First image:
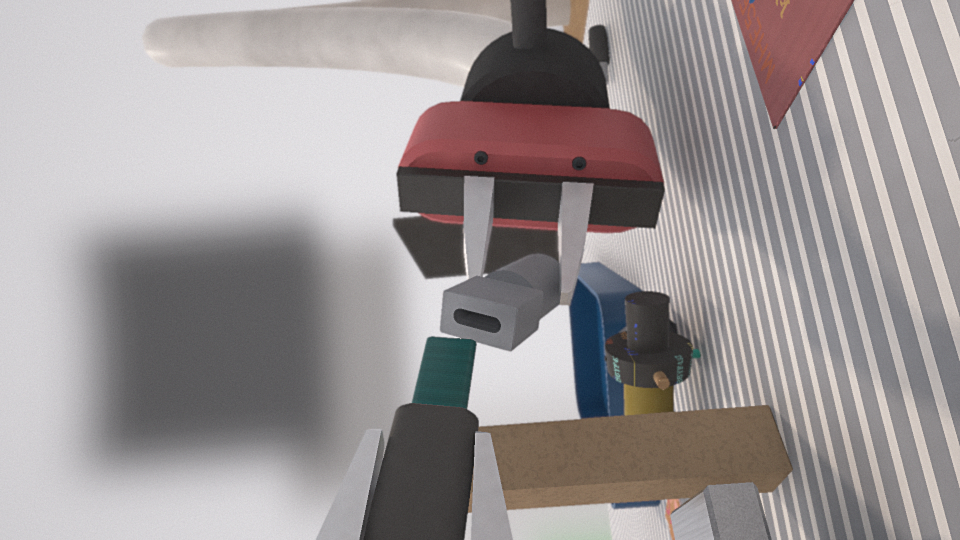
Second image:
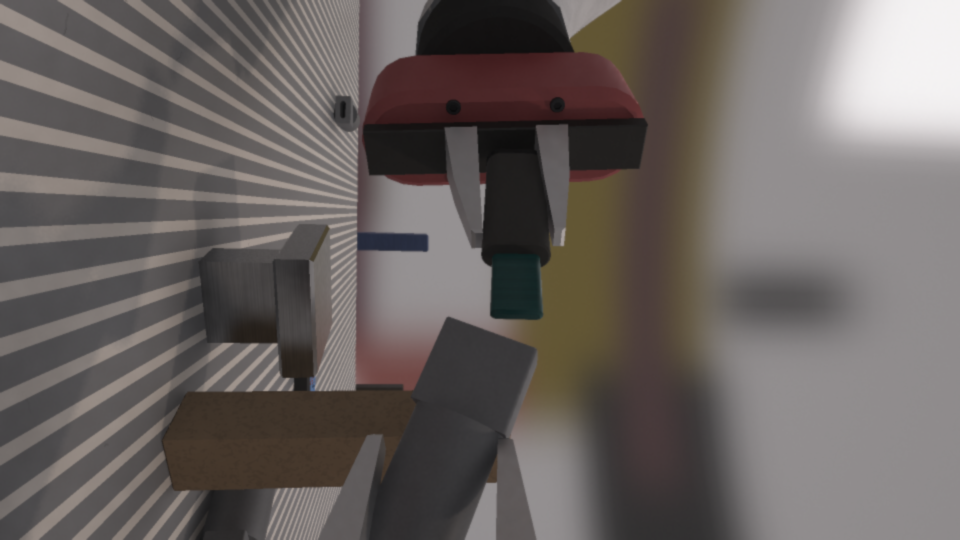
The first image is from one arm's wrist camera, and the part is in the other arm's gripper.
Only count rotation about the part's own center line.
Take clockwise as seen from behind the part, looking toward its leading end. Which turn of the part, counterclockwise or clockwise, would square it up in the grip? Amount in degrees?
3° clockwise
